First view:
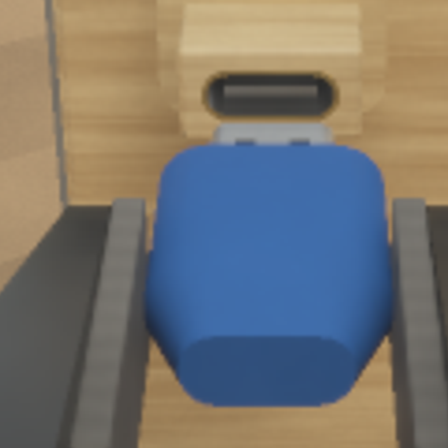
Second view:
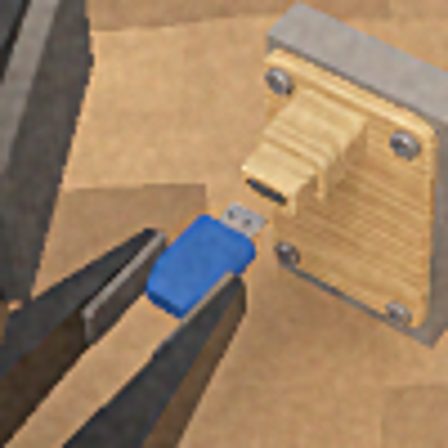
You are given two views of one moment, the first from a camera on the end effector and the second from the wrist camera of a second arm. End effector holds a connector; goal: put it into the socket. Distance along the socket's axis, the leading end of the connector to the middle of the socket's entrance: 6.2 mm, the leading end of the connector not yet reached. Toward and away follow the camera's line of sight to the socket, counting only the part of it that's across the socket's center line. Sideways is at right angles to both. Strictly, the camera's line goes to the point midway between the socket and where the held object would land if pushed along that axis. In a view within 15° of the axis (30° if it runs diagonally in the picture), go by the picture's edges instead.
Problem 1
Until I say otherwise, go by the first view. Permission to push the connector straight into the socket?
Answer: Yes. It's lined up and straight, so push it straight in.
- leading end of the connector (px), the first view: (273, 137)
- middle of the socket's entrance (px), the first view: (270, 95)
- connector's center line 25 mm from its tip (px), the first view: (267, 348)
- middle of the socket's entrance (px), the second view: (267, 192)
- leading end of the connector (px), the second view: (249, 212)
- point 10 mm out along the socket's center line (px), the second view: (237, 224)
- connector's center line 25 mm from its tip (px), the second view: (171, 296)
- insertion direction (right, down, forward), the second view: [0.54, -0.57, 0.62]
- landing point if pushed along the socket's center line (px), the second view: (268, 192)
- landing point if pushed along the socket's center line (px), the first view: (274, 96)
